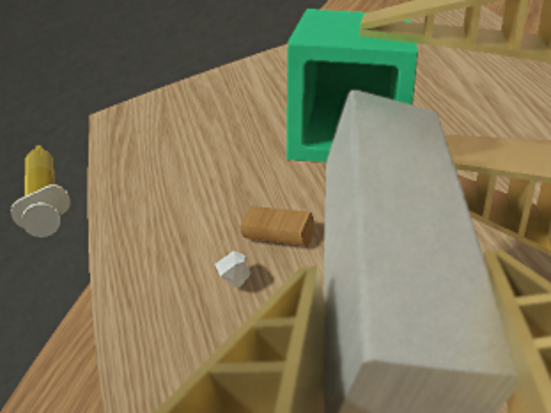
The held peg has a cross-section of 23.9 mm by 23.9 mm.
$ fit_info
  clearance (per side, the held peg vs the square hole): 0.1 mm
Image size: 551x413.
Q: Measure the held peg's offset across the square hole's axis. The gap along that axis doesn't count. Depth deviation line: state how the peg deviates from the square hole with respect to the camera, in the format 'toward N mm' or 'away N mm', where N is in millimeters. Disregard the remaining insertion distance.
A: away 8 mm
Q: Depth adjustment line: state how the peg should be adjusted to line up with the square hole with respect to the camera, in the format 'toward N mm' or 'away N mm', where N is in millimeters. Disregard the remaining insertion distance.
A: toward 8 mm
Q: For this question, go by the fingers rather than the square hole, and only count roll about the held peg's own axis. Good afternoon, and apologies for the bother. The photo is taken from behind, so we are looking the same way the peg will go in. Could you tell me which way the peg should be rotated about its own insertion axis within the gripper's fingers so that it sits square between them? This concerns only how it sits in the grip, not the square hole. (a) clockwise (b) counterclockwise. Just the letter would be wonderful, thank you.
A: b
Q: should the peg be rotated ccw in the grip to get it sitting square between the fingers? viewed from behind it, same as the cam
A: yes
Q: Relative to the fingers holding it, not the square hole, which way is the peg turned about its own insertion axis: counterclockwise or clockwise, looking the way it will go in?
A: Clockwise
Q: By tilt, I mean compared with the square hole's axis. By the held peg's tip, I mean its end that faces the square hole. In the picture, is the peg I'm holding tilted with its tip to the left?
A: Yes
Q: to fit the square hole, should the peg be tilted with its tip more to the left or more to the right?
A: right
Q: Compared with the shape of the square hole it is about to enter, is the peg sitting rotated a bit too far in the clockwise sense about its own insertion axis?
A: Yes
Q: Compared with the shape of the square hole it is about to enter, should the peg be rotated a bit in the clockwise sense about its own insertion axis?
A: No
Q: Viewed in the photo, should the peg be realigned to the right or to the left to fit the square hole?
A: Left
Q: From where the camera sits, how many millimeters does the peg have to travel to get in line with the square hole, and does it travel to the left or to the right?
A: 9 mm, to the left
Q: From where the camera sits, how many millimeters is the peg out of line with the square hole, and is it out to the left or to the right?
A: 9 mm, to the right
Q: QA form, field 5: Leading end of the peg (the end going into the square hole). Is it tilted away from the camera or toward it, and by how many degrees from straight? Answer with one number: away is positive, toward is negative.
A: -5°
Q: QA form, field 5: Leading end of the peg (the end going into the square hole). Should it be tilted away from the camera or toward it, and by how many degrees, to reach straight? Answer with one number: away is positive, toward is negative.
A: 5°
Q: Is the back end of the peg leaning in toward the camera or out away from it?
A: away
